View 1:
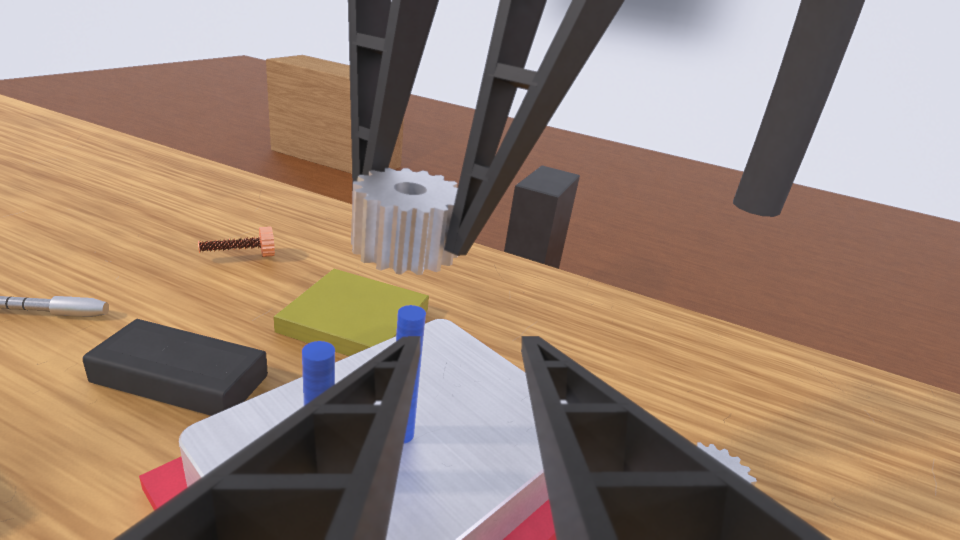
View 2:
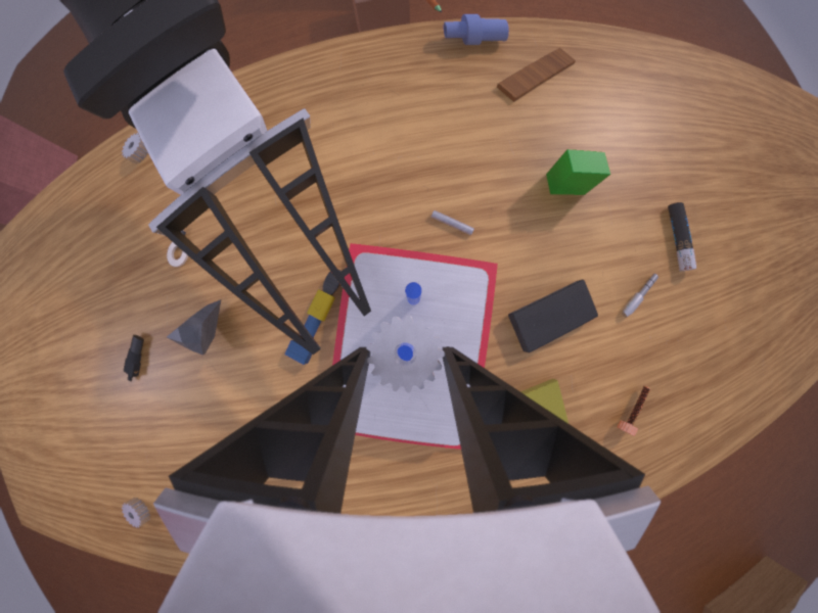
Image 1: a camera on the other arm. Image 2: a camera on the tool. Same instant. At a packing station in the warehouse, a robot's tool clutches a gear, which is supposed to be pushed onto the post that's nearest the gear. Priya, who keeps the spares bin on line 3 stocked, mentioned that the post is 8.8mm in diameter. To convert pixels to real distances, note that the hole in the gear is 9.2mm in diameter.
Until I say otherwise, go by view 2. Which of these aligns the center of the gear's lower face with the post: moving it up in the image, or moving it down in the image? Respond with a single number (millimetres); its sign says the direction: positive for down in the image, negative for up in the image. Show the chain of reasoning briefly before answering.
Leading end at [407, 350], post at [404, 353]
Gap along the axis ≈ 23.5 mm
Pushed straight on, it lands at [408, 347]
Its miss has a component of 6.4 px up in the image
Scale that way ≈ 1.92 px/mm
Offset = 6.4 / 1.92 = 3.3 mm
Answer: 3.3

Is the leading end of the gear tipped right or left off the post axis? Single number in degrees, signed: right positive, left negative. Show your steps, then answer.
Leading end at [407, 350]
10 mm back along its center line: [406, 352]
If it were straight, that would be at [406, 352]
The difference has a component of 0.6 px left
At about 2.38 px/mm, that's 0.6 / 2.38 = 0.3 mm
Its tail end leans asin(0.3 / 10) = 2° that way, so its leading end points right
Answer: 2

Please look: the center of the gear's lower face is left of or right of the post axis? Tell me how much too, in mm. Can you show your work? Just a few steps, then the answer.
Leading end at [407, 350], post at [404, 353]
Gap along the axis ≈ 23.5 mm
Pushed straight on, it lands at [408, 347]
Its miss has a component of 3.5 px right
Scale that way ≈ 1.93 px/mm
Offset = 3.5 / 1.93 = 1.8 mm
Answer: Right, 1.8 mm
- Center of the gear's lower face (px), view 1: [405, 247]
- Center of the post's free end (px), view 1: [411, 312]
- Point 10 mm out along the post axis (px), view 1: [414, 285]
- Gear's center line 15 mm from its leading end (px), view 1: [409, 200]
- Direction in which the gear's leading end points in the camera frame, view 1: [-0.15, 0.85, 0.50]
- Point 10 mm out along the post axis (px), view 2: [404, 355]
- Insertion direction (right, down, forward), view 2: [0.01, 0.05, 1.00]
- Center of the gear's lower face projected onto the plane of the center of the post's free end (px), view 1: [400, 314]

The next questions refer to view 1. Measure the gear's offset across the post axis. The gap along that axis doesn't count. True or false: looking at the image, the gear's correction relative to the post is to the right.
True

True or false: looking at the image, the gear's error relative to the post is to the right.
False
